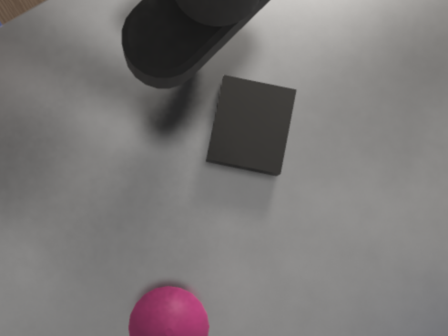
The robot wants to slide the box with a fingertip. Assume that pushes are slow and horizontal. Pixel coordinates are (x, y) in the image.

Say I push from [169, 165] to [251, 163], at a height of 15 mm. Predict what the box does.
It slides, and turns counterclockwise by about 30° (seen from above).

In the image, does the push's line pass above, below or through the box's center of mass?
Below it

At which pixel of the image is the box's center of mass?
[250, 126]

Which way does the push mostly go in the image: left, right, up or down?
right
